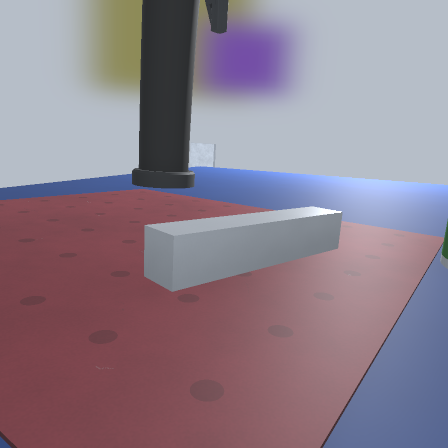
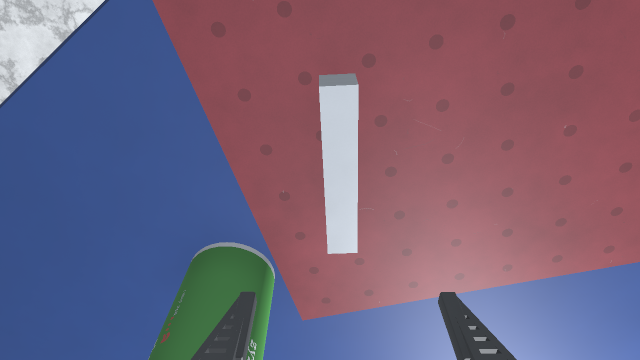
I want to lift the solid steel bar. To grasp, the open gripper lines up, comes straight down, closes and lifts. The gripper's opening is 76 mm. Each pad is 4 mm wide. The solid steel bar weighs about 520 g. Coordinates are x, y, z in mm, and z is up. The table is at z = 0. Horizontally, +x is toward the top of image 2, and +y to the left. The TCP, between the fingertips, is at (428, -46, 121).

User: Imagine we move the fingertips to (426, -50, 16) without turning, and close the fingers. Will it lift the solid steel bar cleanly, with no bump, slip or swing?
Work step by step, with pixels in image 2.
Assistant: Open fingertips: (287, 174) and (399, 173)
Their height above the table: 16 mm
Way in: clear.
The fingers overlap it by 8 mm from their tips.
Width at the pads: 21 mm
Once gripped, the pads press on it head-on.
Weight: about 520 g
Center of mass: (340, 172), 1 mm horizontally from the middle of where it's gripped
The pads can hold that.
Answer: Yes.

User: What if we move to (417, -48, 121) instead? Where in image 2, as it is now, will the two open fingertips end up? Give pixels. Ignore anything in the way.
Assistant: (263, 315) and (437, 315)

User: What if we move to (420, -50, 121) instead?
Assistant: (267, 310) and (443, 311)

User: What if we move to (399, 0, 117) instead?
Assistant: (165, 332) and (326, 333)
